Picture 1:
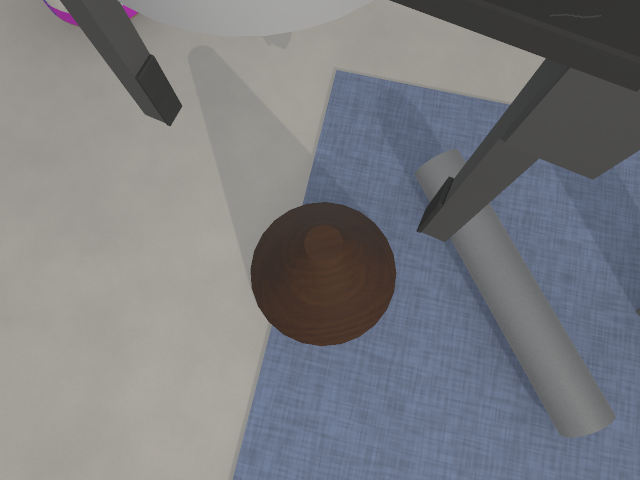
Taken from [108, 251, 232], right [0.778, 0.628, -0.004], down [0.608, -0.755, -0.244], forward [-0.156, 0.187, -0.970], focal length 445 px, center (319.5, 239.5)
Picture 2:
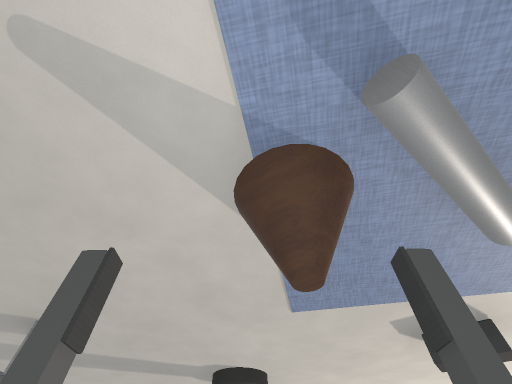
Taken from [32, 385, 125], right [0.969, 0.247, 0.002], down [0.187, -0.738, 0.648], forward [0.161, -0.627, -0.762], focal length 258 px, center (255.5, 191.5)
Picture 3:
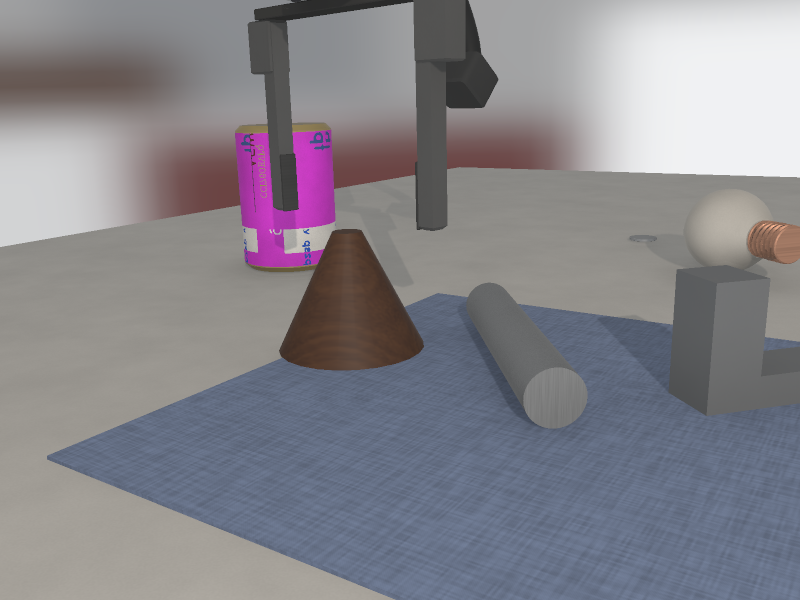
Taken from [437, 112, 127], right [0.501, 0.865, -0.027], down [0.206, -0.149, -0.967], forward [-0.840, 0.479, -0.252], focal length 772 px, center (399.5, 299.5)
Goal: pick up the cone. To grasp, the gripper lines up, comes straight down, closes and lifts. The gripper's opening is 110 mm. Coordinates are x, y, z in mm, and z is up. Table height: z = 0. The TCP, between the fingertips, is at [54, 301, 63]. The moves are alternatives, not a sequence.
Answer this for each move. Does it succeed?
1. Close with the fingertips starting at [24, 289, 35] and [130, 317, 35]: No
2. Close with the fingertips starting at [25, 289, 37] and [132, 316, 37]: No
